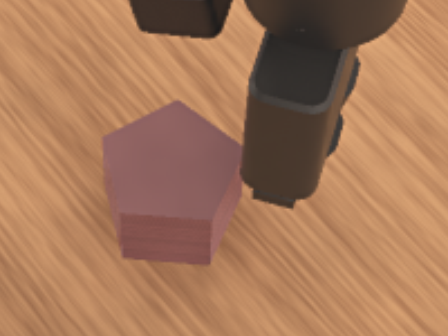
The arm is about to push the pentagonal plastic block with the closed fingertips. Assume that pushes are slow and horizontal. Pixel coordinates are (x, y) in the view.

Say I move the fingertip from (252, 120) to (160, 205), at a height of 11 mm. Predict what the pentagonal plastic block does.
It slides along with almost no turn.
